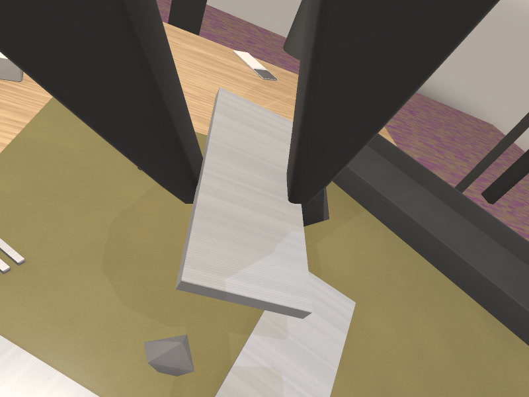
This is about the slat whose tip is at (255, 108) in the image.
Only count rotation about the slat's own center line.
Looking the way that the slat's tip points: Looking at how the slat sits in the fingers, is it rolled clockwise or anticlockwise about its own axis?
Clockwise

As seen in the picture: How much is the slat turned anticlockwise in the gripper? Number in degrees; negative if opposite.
-28.0

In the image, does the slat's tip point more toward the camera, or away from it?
Away

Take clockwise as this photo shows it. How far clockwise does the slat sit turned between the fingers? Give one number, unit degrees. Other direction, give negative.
+28.0

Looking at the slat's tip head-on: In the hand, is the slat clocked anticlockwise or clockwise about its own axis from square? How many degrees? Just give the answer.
28.0 degrees anticlockwise
